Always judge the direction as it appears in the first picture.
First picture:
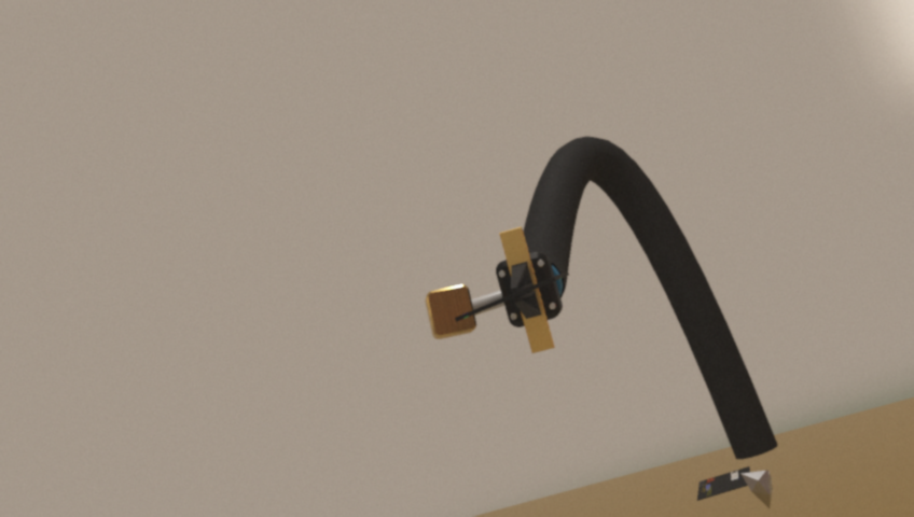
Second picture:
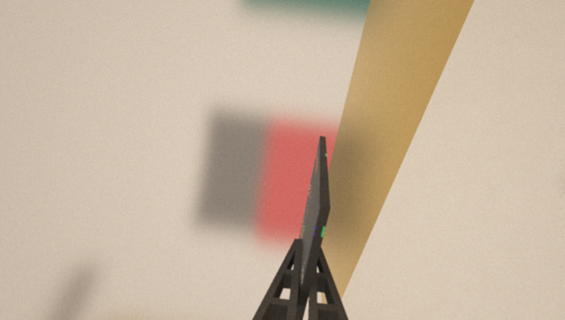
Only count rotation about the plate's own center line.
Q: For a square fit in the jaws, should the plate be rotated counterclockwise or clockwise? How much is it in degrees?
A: clockwise, 7.4 deg

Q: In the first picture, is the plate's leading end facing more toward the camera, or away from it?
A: toward
